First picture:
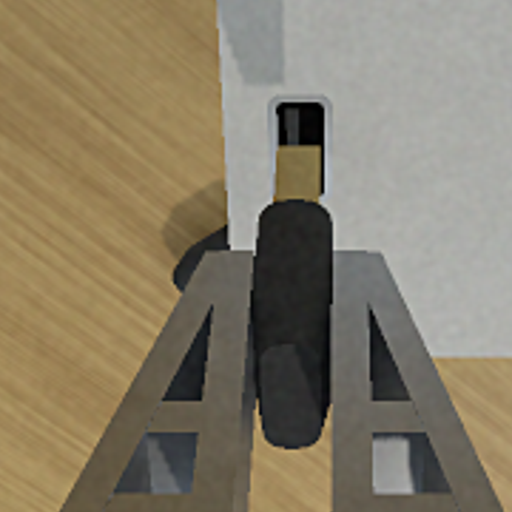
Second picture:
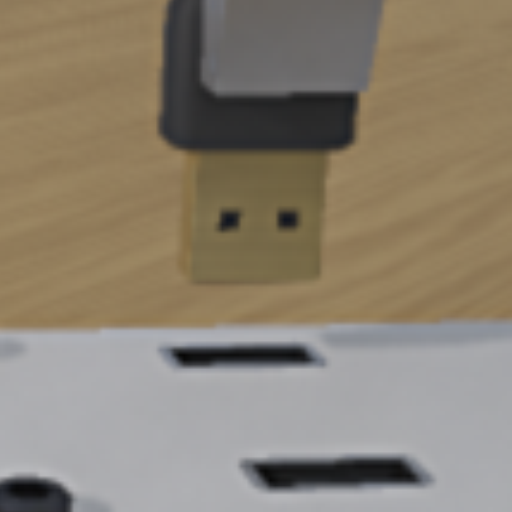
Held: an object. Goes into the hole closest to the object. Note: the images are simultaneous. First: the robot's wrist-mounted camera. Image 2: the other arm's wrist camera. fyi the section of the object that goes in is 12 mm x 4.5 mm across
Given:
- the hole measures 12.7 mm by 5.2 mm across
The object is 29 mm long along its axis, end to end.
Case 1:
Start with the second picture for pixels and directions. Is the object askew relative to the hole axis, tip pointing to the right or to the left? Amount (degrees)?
0 deg

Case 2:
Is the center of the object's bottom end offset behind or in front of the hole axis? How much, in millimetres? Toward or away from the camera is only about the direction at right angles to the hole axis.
0.0 mm

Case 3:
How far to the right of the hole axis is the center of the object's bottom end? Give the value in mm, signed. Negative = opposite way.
0.1

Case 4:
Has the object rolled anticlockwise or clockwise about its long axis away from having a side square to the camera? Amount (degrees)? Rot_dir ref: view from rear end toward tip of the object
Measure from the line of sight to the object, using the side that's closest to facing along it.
Anticlockwise, 16 deg

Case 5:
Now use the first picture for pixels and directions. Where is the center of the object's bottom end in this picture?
[299, 191]

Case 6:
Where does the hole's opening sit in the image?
[301, 150]

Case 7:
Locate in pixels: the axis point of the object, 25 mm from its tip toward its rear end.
[292, 361]

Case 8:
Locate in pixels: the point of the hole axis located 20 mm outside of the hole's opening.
[296, 270]

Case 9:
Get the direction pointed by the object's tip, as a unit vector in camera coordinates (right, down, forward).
[0.00, -0.51, 0.86]

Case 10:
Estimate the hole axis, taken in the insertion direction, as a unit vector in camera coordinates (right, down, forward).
[0.00, -0.51, 0.86]

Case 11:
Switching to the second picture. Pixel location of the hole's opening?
[242, 356]

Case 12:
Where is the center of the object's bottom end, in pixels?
[248, 275]

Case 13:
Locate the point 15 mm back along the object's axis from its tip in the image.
[258, 109]

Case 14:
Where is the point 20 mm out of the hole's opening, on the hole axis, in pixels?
[255, 137]

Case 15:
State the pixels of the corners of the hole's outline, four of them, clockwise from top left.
[167, 348], [301, 345], [318, 363], [180, 367]

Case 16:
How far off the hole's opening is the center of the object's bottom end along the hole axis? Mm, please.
7.5 mm

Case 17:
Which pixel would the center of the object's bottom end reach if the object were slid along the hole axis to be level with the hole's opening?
[243, 356]

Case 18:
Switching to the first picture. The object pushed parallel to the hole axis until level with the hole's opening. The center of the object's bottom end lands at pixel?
[301, 149]
